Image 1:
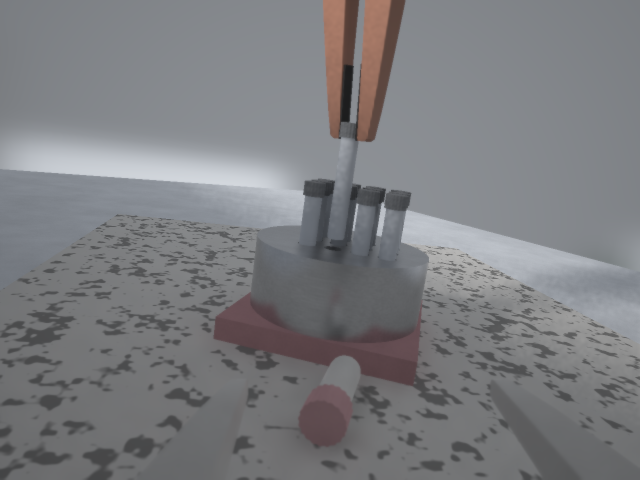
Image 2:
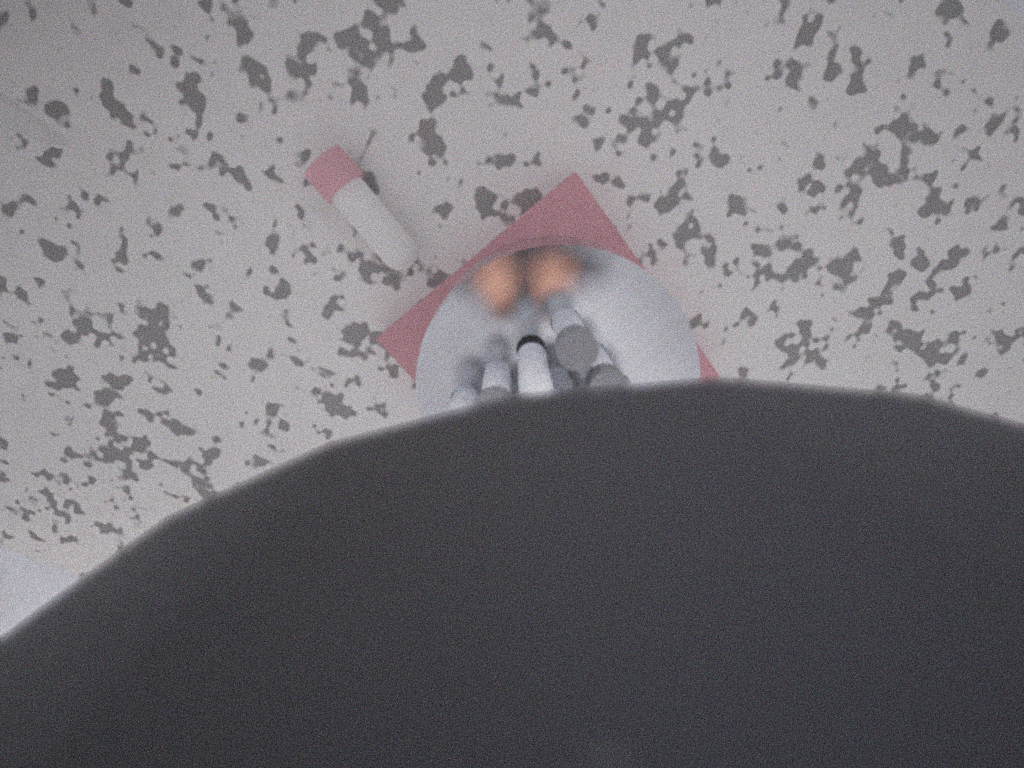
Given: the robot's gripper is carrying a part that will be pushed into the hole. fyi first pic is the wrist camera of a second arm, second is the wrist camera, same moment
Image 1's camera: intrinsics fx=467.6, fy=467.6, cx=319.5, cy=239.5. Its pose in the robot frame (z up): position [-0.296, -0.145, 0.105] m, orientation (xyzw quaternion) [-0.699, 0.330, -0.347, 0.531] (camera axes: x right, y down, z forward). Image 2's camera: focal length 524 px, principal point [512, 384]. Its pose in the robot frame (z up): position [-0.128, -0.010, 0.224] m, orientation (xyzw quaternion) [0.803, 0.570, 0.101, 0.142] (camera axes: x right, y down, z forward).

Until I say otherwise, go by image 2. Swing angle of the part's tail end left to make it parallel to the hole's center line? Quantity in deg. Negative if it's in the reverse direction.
0

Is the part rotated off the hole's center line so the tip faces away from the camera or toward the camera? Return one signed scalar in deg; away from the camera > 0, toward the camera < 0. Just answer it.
0

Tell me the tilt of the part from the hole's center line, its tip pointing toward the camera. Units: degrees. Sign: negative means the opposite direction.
0

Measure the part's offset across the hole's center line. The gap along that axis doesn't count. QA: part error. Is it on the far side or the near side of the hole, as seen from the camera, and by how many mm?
Far side, 0.7 mm
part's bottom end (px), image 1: [335, 238]
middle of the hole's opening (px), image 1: [333, 248]
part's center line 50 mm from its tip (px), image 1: [349, 145]
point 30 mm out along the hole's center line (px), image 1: [341, 194]
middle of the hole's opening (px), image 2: [531, 348]
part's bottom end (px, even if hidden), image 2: [531, 355]
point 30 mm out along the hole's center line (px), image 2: [534, 377]
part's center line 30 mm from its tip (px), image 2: [535, 386]
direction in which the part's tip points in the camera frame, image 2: [0.00, -0.34, 0.94]
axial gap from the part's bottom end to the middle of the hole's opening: 5.7 mm
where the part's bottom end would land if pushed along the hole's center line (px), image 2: [531, 350]
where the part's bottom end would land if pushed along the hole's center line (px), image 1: [334, 248]
